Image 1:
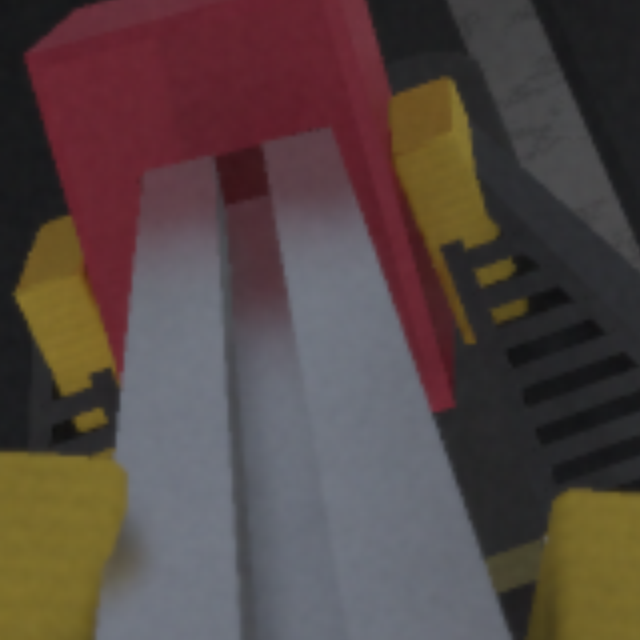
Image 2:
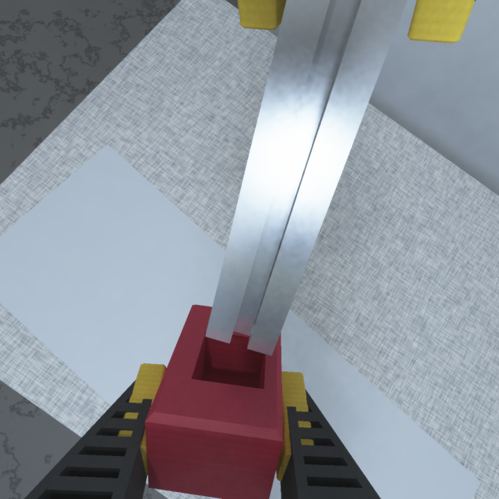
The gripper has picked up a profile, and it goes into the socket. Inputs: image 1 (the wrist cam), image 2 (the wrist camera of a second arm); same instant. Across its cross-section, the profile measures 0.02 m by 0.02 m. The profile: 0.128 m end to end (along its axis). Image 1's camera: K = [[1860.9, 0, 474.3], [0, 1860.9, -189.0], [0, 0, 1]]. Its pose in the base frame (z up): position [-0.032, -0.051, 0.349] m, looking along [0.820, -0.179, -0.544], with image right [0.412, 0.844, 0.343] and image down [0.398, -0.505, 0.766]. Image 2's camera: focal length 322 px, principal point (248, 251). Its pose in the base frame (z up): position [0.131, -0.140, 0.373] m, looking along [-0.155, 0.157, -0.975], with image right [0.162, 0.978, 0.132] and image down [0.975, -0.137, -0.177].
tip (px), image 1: (257, 239)
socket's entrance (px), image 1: (256, 243)
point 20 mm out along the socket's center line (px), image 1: (235, 302)
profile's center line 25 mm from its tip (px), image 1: (267, 313)
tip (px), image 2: (243, 324)
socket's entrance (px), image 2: (232, 357)
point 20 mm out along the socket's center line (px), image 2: (237, 306)
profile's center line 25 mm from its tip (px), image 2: (264, 256)
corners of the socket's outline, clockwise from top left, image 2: (205, 331), (266, 339), (264, 389), (191, 378)
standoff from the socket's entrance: 11.2 mm
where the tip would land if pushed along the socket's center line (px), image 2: (240, 351)
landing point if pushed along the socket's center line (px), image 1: (268, 210)
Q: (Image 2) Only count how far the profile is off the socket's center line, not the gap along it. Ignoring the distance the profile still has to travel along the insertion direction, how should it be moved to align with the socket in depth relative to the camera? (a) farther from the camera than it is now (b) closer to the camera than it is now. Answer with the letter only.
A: b
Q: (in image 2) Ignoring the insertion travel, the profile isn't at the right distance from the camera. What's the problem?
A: It's too far from the camera.
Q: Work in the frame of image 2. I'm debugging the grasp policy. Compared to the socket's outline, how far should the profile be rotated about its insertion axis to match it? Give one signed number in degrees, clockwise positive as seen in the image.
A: -3°
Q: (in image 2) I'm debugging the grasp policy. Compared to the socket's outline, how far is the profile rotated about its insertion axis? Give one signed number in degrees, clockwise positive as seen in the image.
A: 3°
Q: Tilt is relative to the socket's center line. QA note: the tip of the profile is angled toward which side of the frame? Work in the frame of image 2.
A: Left
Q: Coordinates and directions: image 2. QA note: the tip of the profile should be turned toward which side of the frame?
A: Right
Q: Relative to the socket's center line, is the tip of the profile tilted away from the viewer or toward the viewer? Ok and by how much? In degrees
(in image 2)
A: 1° away
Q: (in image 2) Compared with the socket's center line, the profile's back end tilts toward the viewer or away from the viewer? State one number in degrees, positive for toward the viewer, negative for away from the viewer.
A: 1
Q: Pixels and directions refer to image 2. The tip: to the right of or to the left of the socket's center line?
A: right
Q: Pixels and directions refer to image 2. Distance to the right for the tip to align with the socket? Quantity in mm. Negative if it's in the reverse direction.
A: -2.4
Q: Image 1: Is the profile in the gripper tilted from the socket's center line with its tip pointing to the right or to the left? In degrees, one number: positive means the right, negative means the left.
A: -7
